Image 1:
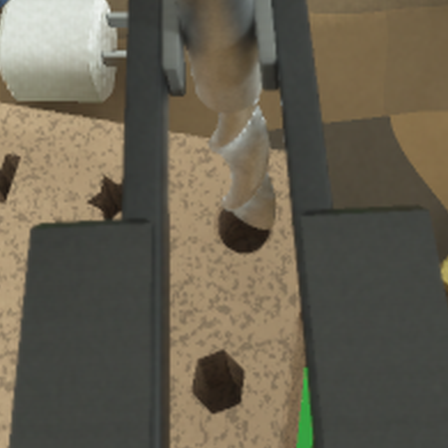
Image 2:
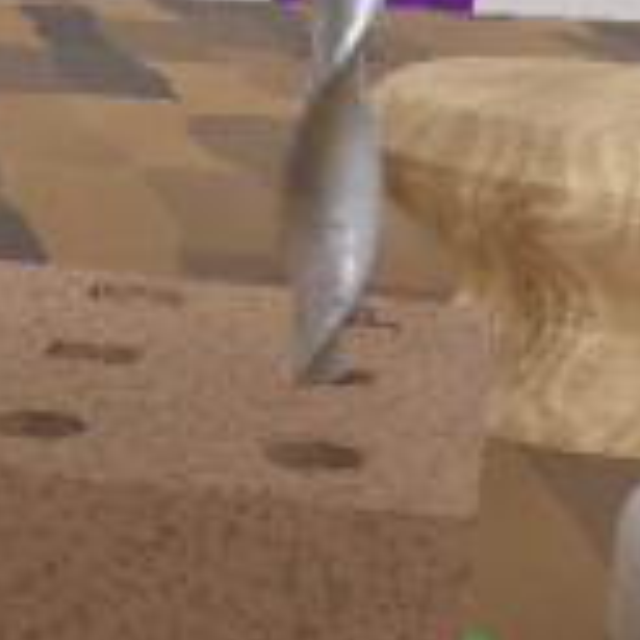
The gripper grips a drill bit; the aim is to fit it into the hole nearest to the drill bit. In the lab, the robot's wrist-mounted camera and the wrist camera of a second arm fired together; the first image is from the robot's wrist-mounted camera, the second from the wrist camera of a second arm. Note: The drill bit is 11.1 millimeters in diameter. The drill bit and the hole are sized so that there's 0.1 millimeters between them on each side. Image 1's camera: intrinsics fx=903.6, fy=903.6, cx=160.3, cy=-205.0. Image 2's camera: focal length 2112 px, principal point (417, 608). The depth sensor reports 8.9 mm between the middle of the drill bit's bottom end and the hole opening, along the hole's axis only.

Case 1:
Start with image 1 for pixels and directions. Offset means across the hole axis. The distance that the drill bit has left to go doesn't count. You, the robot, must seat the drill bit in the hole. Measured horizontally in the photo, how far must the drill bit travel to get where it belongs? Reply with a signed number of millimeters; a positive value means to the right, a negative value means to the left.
-1.8 mm

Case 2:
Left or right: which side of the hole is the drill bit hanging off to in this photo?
right

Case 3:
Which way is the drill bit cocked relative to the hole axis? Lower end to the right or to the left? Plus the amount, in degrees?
0 deg
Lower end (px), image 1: (250, 211)
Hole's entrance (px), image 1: (243, 224)
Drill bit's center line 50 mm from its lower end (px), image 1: (231, 99)
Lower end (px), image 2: (316, 374)
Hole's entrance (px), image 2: (314, 451)
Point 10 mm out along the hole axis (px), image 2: (320, 359)
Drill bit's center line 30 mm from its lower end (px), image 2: (336, 79)
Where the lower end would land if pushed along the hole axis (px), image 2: (310, 457)
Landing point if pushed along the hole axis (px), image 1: (252, 226)

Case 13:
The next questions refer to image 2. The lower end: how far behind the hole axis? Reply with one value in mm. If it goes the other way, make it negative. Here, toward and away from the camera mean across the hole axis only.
-2.0
